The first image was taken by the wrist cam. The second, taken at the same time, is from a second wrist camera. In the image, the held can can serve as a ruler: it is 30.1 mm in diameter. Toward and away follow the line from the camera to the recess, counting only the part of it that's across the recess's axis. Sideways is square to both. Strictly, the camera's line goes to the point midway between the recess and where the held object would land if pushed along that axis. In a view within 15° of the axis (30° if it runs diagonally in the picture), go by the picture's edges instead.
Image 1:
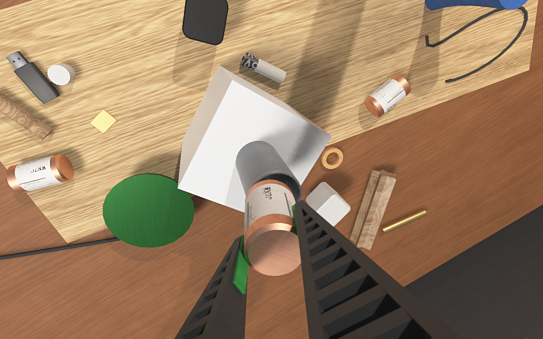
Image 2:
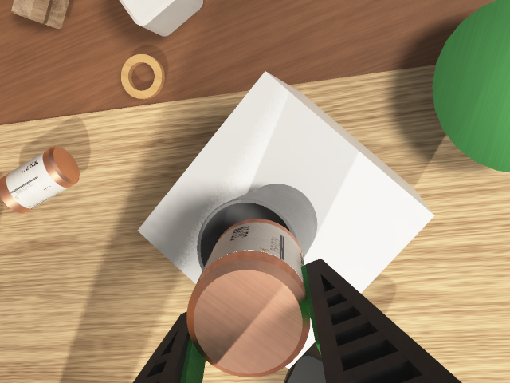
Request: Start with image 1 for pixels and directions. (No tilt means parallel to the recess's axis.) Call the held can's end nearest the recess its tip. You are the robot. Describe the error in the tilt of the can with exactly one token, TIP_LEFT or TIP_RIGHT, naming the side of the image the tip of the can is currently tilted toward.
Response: TIP_RIGHT
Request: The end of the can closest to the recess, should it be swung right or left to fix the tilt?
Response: It should be swung left.
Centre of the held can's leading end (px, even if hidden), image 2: (257,262)
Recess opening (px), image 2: (246,250)
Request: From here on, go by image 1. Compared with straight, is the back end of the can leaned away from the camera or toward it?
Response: Toward the camera
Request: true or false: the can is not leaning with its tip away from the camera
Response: false
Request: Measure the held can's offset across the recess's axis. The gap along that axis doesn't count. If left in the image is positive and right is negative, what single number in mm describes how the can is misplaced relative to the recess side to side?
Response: +4.4 mm
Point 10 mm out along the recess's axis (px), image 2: (239,257)
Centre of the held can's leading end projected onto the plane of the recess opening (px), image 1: (267,195)
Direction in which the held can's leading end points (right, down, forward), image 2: [0.05, -0.16, 0.99]
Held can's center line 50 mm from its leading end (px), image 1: (276,252)
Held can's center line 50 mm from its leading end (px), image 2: (247,321)
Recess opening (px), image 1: (275,196)
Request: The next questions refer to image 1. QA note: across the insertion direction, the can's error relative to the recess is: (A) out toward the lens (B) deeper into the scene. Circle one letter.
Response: A
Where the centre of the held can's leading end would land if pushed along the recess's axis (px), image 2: (261,258)
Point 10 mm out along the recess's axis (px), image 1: (279,204)
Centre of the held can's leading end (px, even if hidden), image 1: (269,200)
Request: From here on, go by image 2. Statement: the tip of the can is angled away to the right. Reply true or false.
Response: false
